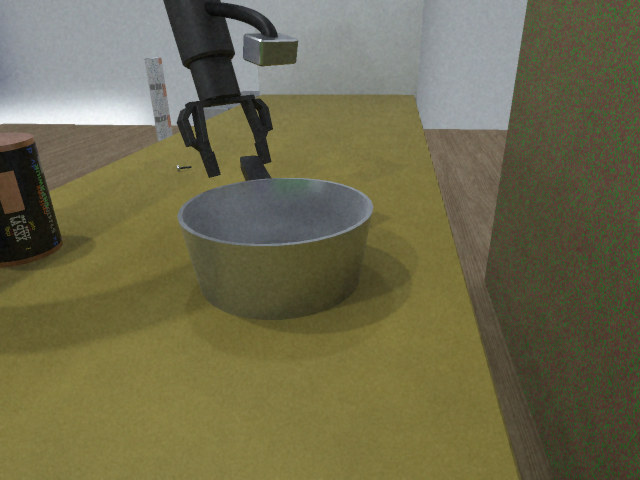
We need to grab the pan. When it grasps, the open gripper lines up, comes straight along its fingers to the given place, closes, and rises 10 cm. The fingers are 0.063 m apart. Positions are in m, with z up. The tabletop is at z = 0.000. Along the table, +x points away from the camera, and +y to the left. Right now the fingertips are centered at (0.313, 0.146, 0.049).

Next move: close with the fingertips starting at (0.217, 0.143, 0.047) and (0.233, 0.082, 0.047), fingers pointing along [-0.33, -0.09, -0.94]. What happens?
It swings in the fingers, since they grip too far from its center of mass.
